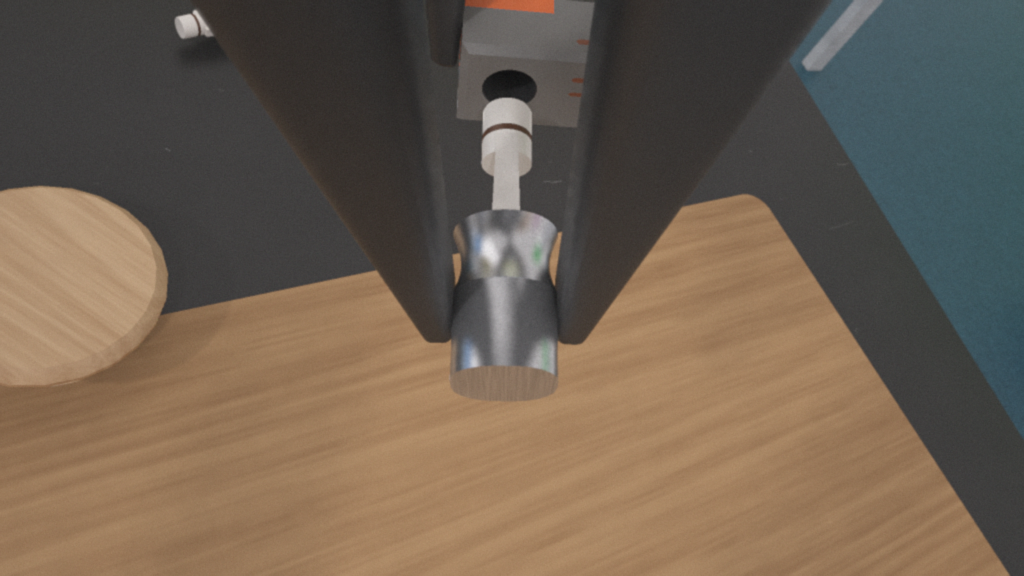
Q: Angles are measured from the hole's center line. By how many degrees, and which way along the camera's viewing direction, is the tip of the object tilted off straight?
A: 3° toward the camera
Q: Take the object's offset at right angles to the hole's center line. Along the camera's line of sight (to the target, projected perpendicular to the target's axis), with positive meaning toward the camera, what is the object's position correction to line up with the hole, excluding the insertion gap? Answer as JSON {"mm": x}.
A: {"mm": -1.8}
